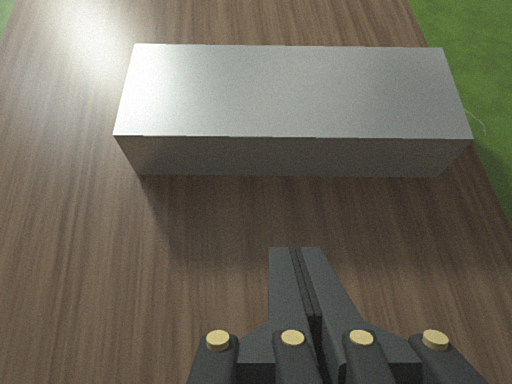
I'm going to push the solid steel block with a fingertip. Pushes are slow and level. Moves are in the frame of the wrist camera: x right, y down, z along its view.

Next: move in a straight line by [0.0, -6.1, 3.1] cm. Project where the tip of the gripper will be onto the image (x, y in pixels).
[286, 123]

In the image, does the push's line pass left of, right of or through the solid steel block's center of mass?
Through it

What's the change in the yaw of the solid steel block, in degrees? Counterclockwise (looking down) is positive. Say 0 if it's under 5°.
0

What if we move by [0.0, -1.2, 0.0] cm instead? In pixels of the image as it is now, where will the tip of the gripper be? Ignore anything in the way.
[293, 240]

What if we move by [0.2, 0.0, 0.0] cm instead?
[300, 273]

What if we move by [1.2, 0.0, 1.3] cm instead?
[320, 265]

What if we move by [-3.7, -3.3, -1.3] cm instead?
[183, 179]

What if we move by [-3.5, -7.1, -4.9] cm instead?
[159, 6]

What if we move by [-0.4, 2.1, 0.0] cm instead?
[283, 332]
